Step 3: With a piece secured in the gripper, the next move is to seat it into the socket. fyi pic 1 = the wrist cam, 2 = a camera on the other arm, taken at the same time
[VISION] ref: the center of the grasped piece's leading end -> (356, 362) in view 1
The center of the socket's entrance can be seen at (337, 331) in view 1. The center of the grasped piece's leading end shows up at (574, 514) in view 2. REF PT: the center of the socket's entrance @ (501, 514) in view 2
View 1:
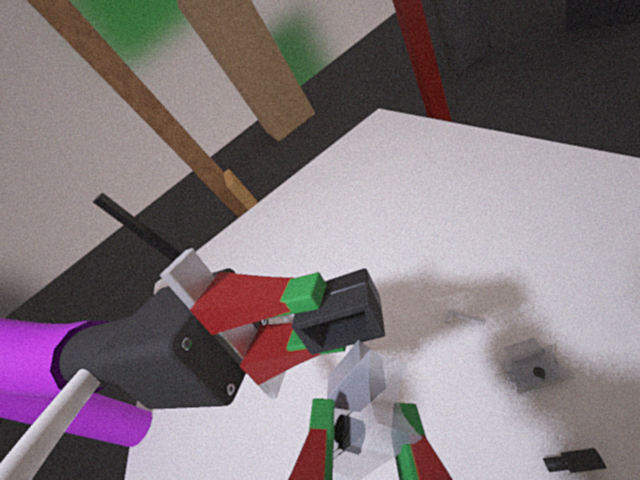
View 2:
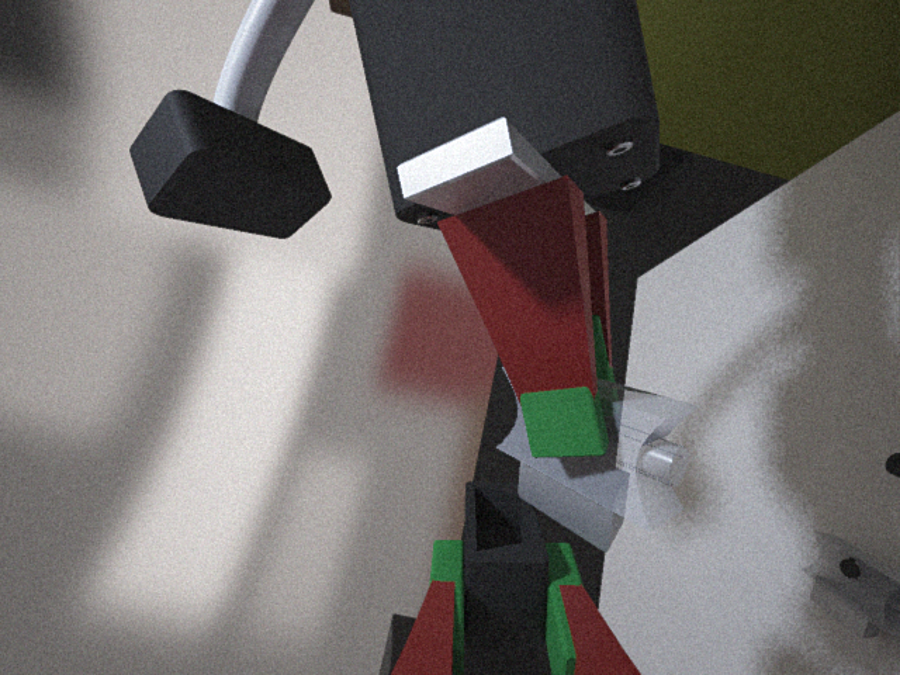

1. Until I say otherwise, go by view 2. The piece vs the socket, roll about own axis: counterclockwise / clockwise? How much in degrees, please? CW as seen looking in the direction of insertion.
counterclockwise, 39°
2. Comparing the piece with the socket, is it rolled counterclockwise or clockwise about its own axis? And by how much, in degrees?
counterclockwise, 39°
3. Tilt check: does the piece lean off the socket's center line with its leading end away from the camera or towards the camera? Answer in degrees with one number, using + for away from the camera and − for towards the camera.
-1
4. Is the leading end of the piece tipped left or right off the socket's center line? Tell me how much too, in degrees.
left, 2°
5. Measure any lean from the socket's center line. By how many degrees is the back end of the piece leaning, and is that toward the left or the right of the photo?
2°, toward the right.
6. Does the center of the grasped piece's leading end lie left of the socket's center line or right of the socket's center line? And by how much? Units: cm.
right, 1.9 cm
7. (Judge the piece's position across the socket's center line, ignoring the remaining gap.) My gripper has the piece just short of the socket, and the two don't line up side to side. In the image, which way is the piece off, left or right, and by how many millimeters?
Right, 19 mm
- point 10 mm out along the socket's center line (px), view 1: (336, 352)
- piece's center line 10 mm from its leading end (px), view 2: (577, 479)
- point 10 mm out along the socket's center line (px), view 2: (501, 479)
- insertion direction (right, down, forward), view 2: [0.00, 0.99, 0.17]
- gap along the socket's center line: 0.1 cm
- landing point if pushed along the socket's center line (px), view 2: (573, 516)
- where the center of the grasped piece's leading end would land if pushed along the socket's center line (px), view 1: (356, 361)
